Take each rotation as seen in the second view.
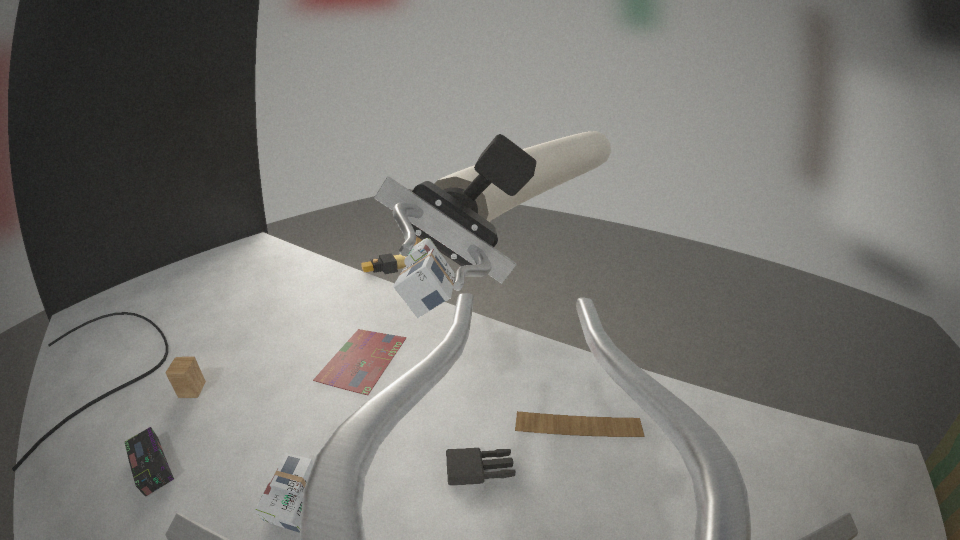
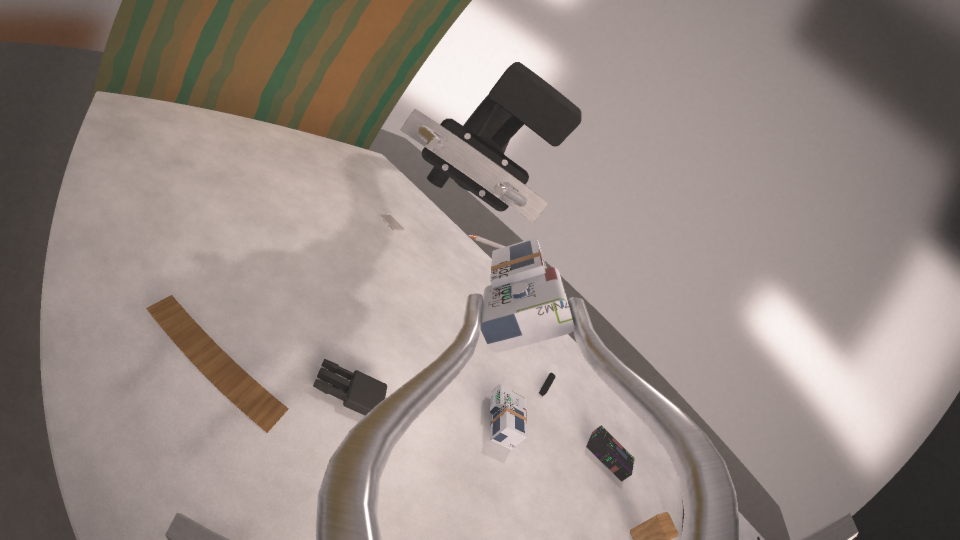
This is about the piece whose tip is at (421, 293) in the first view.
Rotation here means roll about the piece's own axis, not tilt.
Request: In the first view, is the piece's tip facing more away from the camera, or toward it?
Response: toward
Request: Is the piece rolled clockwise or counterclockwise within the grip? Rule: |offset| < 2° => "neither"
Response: counterclockwise
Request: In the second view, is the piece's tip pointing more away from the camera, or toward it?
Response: away
